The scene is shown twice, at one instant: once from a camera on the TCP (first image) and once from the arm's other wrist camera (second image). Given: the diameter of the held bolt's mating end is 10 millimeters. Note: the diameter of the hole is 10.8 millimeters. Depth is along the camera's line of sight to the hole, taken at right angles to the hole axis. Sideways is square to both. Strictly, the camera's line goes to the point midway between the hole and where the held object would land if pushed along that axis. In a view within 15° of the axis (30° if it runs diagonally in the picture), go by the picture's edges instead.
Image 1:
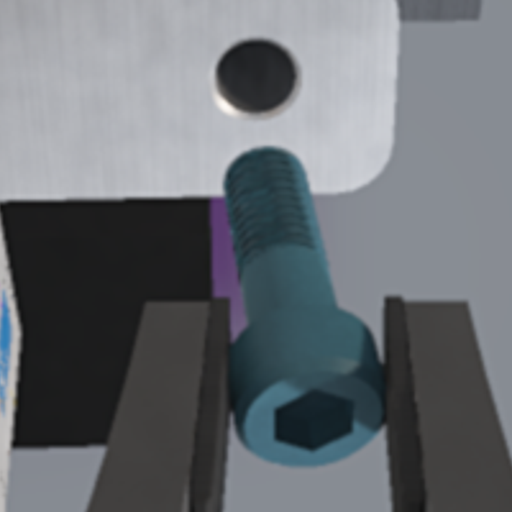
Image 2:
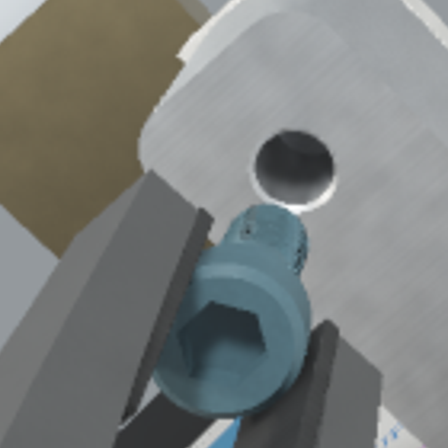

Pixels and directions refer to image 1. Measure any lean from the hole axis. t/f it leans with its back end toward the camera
false
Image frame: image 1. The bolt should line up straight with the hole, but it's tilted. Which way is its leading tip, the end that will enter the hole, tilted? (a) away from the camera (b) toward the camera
b
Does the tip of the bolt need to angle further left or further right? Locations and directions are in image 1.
Further right
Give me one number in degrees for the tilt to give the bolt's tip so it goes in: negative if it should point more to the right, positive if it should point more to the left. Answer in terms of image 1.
-4°
